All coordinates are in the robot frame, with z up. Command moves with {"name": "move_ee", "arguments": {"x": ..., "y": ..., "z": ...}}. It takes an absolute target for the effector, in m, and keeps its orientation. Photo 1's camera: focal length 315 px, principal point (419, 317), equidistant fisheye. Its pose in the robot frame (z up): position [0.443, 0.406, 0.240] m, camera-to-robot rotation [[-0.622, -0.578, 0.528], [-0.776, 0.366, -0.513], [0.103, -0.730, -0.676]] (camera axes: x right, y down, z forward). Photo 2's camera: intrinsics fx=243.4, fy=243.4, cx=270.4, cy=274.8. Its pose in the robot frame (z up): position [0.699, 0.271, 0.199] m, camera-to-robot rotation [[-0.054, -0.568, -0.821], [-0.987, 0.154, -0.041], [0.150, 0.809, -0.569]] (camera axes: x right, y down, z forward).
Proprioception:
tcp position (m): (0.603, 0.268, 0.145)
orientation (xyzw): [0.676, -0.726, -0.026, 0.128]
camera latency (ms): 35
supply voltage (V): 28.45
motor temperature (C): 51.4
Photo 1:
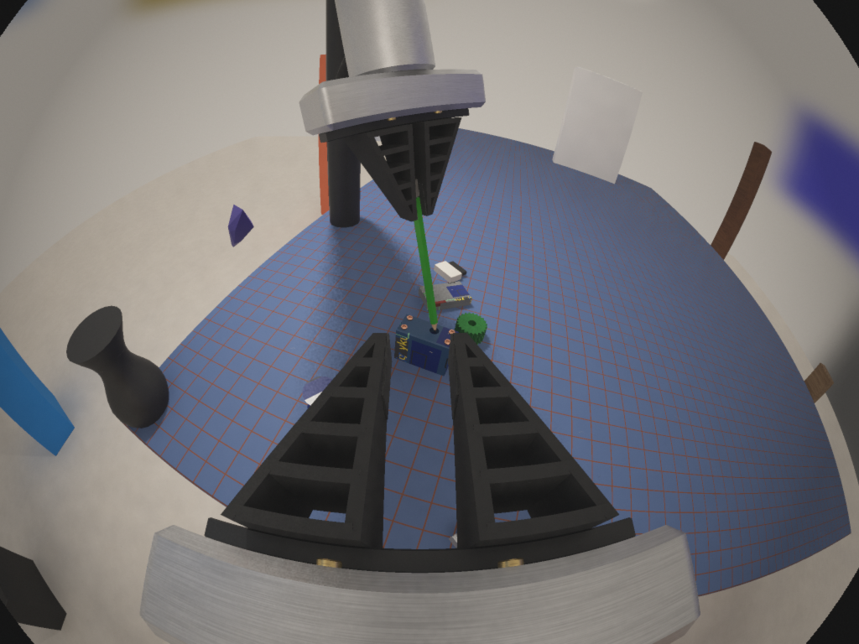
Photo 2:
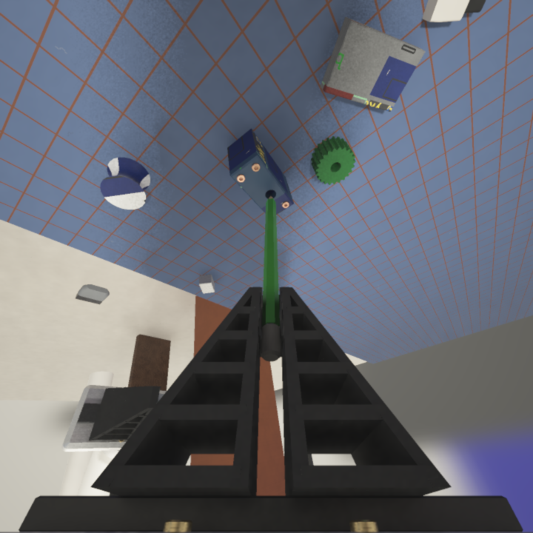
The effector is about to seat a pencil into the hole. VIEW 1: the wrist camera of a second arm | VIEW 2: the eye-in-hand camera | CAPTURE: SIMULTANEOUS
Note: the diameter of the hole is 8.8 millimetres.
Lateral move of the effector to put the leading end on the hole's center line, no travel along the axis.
{"name": "move_ee", "arguments": {"x": 0.604, "y": 0.268, "z": 0.145}}

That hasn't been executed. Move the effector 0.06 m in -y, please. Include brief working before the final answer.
Now at (0.603, 0.268, 0.145)
Move by (0.000, -0.060, 0.000)
x: 0.603 + 0.000 = 0.603
y: 0.268 - 0.060 = 0.208
z: 0.145 + 0.000 = 0.145
Answer: {"name": "move_ee", "arguments": {"x": 0.603, "y": 0.208, "z": 0.145}}
